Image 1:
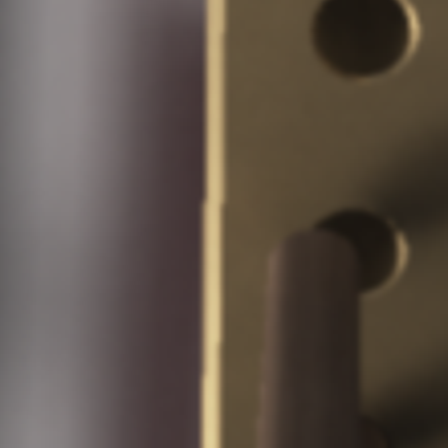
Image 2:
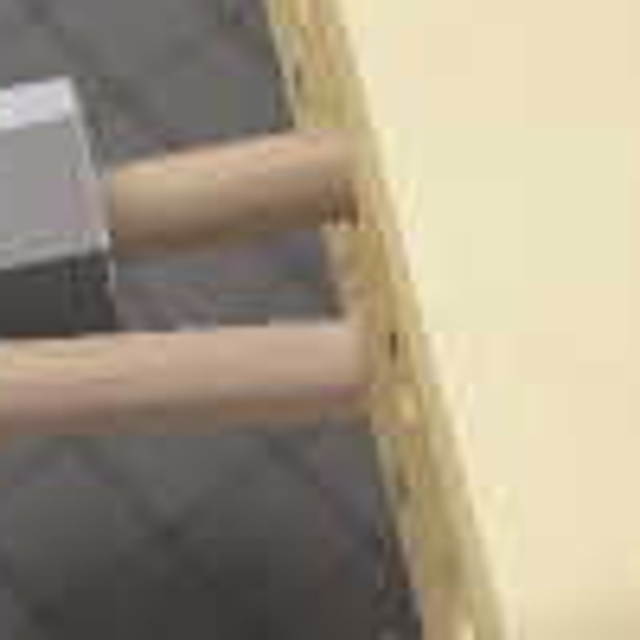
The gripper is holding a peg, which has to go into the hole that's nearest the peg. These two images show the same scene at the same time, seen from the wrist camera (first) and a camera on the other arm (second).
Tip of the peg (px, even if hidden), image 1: (314, 261)
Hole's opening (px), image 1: (354, 254)
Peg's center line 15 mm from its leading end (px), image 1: (311, 371)
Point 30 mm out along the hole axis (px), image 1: (353, 433)
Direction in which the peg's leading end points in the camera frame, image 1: [0.10, -0.56, 0.82]
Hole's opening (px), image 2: (400, 382)
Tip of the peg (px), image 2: (369, 369)
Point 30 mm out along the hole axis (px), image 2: (3, 462)
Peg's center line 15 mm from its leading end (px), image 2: (165, 382)
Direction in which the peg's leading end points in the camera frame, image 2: [1.00, -0.07, -0.03]
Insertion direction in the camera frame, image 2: [0.98, -0.20, 0.06]
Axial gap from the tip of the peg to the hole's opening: 2.4 mm
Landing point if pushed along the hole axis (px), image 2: (400, 362)
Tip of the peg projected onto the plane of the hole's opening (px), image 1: (315, 249)
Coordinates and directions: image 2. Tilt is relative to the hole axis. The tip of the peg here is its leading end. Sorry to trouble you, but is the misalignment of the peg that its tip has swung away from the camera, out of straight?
No
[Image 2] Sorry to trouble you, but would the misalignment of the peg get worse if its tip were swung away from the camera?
No
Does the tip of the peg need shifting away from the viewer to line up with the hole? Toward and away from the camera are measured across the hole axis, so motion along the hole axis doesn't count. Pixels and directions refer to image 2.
Yes
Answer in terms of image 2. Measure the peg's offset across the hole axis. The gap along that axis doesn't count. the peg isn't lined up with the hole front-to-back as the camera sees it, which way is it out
forward, toward the camera
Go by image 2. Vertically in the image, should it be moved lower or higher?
Lower
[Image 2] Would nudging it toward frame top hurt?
Yes
